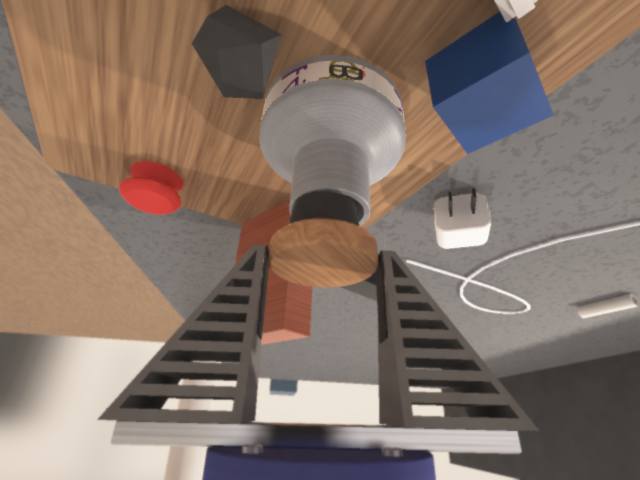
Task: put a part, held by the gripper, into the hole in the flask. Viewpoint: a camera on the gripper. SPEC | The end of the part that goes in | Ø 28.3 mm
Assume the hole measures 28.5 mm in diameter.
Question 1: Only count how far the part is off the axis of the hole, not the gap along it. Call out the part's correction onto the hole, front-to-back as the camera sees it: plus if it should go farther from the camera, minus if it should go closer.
+5.5 mm
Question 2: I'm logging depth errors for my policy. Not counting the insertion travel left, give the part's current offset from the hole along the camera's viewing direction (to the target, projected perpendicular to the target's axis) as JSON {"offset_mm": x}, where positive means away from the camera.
{"offset_mm": -5.5}
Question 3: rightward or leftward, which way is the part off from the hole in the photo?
leftward
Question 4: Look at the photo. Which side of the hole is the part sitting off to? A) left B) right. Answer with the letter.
A
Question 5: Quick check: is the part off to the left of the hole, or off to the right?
It's off to the left.
